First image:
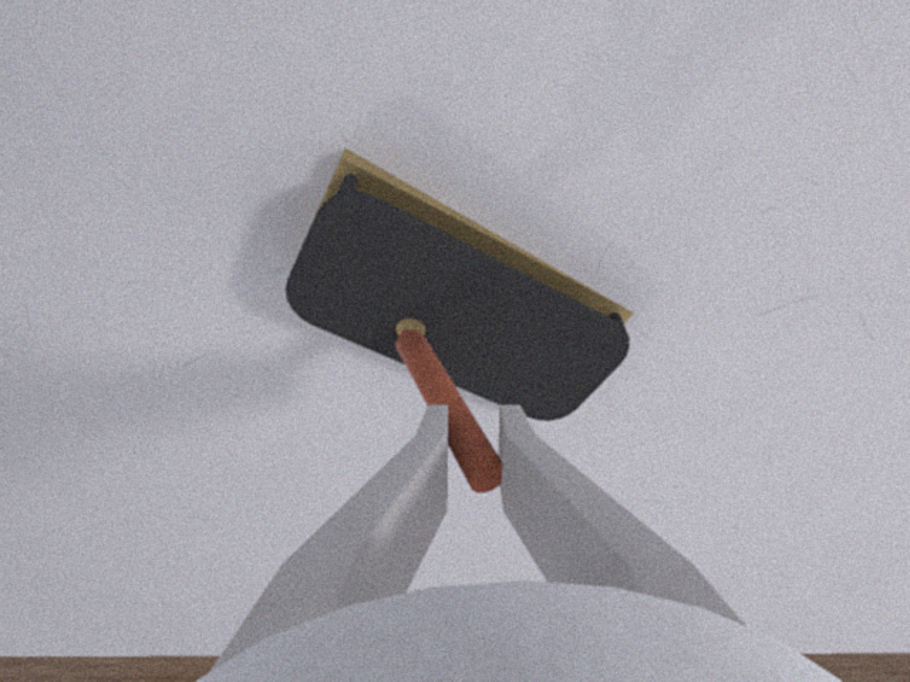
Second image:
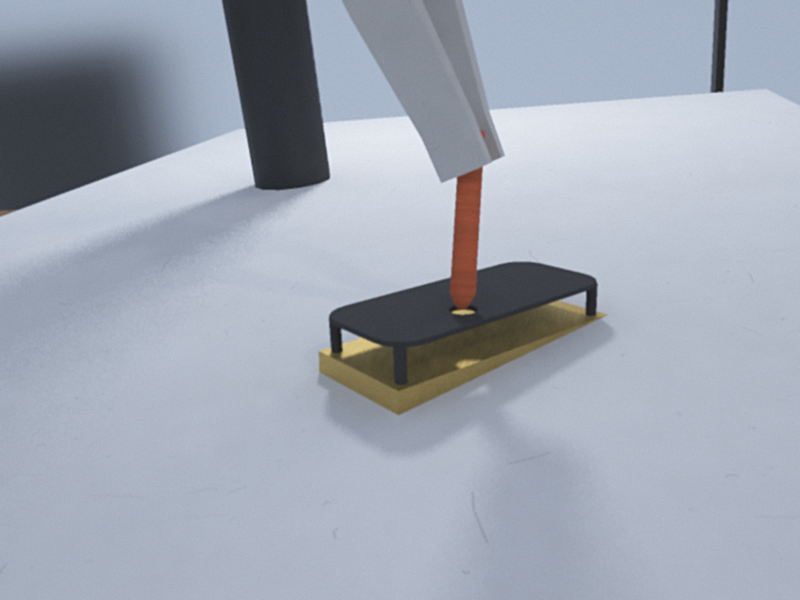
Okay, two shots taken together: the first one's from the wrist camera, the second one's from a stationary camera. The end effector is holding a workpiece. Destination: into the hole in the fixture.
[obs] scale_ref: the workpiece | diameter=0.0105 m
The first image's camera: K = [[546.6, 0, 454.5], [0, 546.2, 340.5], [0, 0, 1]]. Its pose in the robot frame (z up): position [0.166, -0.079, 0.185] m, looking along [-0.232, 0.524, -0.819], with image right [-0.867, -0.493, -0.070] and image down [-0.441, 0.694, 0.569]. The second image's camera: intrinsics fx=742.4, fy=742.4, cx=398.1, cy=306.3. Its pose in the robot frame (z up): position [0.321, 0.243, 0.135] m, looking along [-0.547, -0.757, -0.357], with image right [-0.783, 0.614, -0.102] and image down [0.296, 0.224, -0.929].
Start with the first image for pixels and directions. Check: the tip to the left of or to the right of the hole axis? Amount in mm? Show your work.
Tip at x=405, y=333, hole at x=410, y=332
Gap along the axis ≈ 0.8 mm
Pushed straight in, it lands at x=405, y=332
Its miss has a component of 5.3 px to the left
Scale that way ≈ 2.78 px/mm
Offset = 5.3 / 2.78 = 1.9 mm
Answer: 1.9 mm left
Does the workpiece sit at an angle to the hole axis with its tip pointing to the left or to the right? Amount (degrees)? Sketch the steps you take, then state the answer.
Tip at x=405, y=333
50 mm back along its center line: x=456, y=422
If it were straight, that would be at x=391, y=436
The difference has a component of 62.2 px to the right
At about 3.47 px/mm, that's 62.2 / 3.47 = 17.9 mm
Its rear end leans asin(17.9 / 50) = 21° that way, so its tip points to the left
Answer: 21 degrees left
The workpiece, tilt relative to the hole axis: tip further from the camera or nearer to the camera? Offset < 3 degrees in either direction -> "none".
further
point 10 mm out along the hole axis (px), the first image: x=408, y=349
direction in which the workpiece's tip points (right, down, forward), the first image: [-0.37, -0.52, 0.77]
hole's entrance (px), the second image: x=463, y=309
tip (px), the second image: x=461, y=308
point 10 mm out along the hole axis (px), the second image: x=462, y=285
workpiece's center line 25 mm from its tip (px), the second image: x=465, y=247
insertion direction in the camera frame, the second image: [0.04, 0.95, 0.31]
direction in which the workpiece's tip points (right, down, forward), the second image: [-0.06, 1.00, -0.05]
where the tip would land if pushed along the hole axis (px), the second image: x=461, y=310
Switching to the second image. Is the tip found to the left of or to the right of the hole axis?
left
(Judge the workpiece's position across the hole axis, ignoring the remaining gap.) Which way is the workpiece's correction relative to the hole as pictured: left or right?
Right
